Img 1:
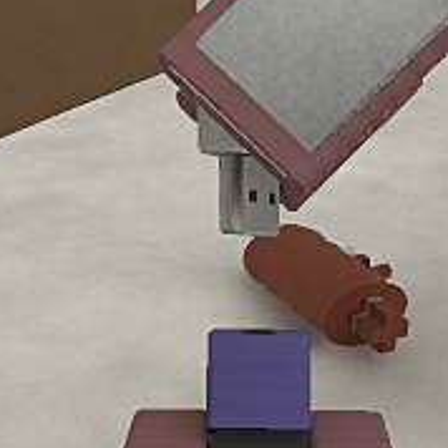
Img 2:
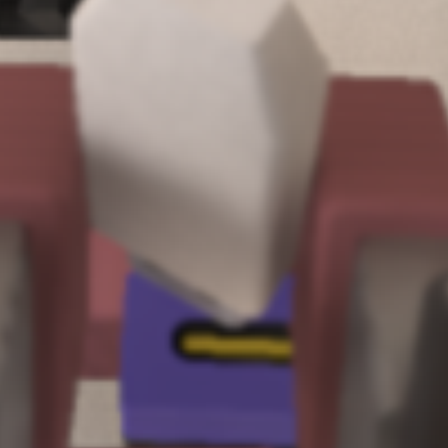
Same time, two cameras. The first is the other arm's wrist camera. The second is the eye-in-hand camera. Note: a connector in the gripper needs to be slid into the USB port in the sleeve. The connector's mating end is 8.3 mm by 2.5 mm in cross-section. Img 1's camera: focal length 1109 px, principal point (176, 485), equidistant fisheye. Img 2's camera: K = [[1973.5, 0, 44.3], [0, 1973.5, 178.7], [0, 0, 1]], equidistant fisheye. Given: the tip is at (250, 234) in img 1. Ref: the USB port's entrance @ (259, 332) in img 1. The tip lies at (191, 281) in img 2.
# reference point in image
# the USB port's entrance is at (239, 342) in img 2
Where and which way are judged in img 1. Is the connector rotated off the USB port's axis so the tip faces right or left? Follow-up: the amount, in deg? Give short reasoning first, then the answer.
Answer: Tip at (250, 234)
10 mm back along its center line: (250, 124)
If it were straight, that would be at (250, 124)
The difference has a component of 0.0 px right
At about 11.25 px/mm, that's 0.0 / 11.25 = 0.0 mm
Its tail end leans asin(0.0 / 10) = 0° that way
Answer: 0 degrees
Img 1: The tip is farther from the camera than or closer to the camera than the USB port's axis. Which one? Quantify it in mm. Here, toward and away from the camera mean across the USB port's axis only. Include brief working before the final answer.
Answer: Img 1: tip at (250, 234), USB port at (259, 332)
Img 2: tip at (191, 281), USB port at (239, 342)
Let g be the gap along the axis, d the offset away from img 1's camera, and s the offset to the right in img 1
s ≈ -0.8 mm
In img 1 it looks 8.7 mm out along the axis: 1.0 g + 0.04 d = 8.7
In img 2 it looks -3.3 mm across the axis (right is positive): 1.0 d + 0.09 s = -3.3
Solving: g = 8.8 mm, d = -3.2 mm
Answer: closer, 3.2 mm
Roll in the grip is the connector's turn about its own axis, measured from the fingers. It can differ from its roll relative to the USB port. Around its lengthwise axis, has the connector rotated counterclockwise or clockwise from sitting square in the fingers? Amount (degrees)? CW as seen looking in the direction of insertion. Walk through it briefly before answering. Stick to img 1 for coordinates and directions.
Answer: Across its tip, its midline runs from (238, 235) to (262, 234)
Square in the fingers, that would run from (236, 234) to (264, 235)
So it's rolled about 29° clockwise
Answer: clockwise, 29 degrees
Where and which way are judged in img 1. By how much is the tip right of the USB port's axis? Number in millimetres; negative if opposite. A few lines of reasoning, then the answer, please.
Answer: Tip at (250, 234), USB port at (259, 332)
Gap along the axis ≈ 8.8 mm
Pushed straight in, it lands at (250, 333)
Its miss has a component of 9.2 px left
Scale that way ≈ 11.02 px/mm
Offset = 9.2 / 11.02 = 0.8 mm
Answer: -0.8
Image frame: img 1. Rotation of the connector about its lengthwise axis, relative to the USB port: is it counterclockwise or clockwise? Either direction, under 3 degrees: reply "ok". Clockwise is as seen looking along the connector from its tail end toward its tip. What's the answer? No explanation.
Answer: clockwise
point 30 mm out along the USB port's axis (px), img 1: (258, 12)
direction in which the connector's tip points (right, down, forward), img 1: [0.00, 0.98, 0.18]
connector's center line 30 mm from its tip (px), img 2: (199, 60)
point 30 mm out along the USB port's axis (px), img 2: (262, 156)
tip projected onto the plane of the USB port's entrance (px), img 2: (189, 327)
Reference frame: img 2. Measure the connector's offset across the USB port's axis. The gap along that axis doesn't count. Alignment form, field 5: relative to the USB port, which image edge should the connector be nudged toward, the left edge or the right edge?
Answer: Right edge
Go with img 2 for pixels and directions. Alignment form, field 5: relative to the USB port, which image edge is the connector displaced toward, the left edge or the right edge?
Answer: Left edge
